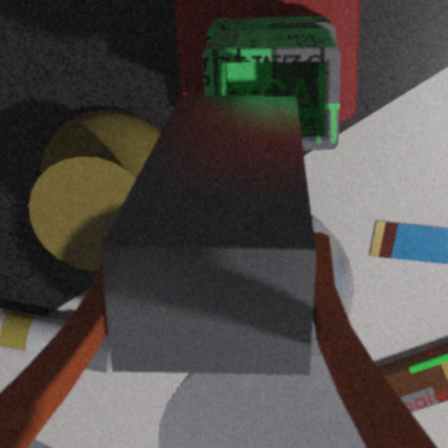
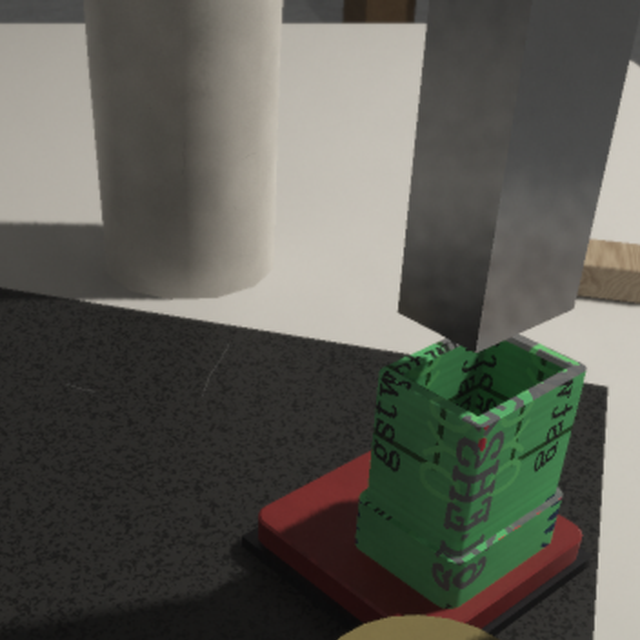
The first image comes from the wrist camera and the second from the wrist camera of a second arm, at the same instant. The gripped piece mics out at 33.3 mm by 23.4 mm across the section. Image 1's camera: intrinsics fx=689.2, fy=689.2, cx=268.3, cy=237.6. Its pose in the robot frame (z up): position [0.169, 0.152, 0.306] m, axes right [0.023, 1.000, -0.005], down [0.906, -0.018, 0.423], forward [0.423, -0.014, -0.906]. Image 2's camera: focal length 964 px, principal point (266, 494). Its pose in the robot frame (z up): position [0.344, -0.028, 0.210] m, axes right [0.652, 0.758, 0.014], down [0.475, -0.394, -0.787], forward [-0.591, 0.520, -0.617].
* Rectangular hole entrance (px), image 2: (483, 368)
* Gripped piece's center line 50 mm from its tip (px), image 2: (523, 79)
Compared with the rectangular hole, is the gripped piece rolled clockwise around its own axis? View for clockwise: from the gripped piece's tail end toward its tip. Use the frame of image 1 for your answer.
Yes
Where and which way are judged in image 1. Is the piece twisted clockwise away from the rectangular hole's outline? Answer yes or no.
Yes
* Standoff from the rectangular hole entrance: 21.0 mm
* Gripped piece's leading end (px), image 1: (238, 135)
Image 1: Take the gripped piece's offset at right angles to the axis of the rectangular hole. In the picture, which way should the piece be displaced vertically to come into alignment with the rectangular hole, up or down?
Up
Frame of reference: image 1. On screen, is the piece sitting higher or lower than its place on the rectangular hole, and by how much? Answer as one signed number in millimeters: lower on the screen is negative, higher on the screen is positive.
-4.9 mm
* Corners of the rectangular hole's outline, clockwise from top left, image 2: (400, 371), (489, 328), (566, 365), (477, 413)
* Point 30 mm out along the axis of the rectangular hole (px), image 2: (503, 255)
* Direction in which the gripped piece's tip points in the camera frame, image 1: [0.01, -0.42, 0.91]
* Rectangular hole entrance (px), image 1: (272, 101)
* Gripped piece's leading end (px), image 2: (486, 310)
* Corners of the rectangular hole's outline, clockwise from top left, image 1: (216, 63), (326, 61), (325, 137), (220, 139)
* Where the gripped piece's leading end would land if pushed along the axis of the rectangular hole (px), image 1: (241, 116)
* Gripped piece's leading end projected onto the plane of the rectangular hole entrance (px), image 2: (472, 389)
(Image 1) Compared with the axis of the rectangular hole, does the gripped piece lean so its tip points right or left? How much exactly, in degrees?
0°
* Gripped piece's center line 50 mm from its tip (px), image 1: (228, 196)
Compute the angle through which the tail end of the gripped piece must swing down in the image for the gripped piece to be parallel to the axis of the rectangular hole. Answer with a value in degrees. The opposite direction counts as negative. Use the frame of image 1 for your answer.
0
